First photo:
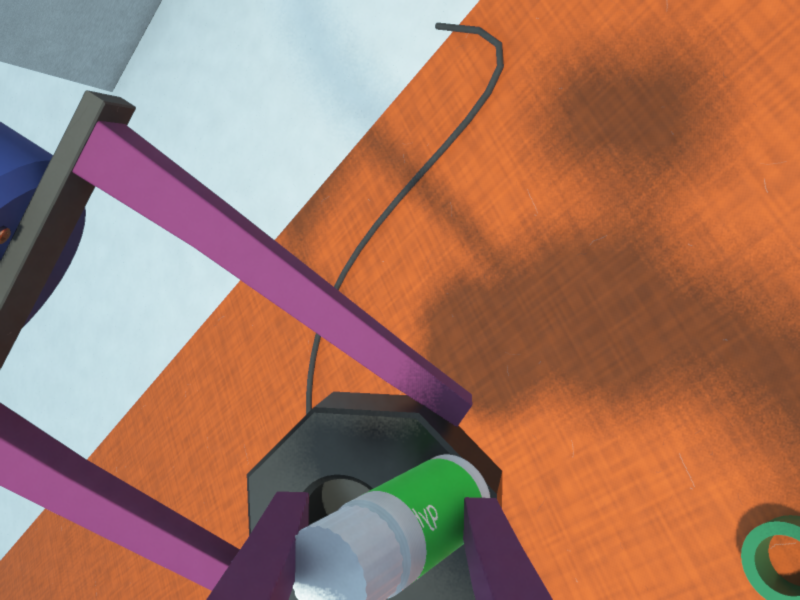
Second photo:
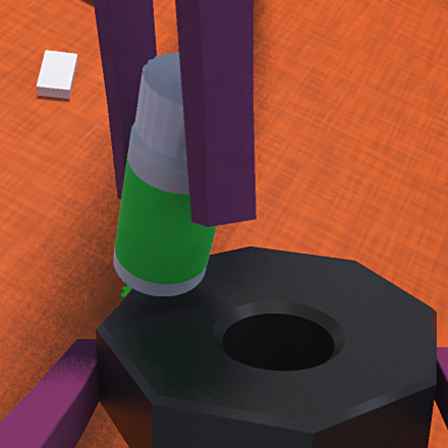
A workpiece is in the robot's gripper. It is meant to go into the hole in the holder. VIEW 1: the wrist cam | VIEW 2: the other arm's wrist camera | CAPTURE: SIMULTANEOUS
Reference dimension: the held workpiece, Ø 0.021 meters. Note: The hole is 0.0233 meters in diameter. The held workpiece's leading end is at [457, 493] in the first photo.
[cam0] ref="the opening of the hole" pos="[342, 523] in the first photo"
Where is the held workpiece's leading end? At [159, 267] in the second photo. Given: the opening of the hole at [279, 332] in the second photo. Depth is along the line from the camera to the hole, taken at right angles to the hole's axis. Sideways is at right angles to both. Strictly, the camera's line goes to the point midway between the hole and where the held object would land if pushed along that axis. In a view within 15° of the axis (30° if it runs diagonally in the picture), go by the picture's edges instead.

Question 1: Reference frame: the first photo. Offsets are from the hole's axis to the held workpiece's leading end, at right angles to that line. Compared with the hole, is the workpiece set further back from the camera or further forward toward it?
Further forward
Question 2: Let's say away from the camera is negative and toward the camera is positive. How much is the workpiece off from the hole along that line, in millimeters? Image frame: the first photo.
+25.9 mm
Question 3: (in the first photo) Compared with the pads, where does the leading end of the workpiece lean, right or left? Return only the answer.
Right
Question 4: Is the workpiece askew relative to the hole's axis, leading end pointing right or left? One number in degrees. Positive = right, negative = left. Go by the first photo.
+19
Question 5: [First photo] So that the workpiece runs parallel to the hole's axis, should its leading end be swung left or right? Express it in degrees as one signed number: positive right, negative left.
-19
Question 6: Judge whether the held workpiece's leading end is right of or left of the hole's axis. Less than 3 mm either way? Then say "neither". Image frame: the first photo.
Right
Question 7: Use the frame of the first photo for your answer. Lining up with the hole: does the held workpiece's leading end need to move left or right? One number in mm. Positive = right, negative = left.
-22.1
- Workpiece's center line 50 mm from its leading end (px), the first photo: [328, 574]
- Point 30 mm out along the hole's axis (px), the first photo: [302, 579]
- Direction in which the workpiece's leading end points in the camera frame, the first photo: [0.56, -0.09, 0.82]
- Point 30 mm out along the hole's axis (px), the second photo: [287, 196]
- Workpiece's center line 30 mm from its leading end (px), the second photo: [178, 165]
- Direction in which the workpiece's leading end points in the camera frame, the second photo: [-0.23, 0.79, 0.57]
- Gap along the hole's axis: 3.9 mm
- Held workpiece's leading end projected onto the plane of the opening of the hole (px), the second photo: [159, 283]
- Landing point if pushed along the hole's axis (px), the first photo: [459, 487]
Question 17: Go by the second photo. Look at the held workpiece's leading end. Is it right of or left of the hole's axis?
Left
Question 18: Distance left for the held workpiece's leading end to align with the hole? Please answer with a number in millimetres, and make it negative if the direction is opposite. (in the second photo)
-26.4
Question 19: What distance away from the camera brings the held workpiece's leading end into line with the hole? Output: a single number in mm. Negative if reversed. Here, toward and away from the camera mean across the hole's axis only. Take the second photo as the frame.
-21.5
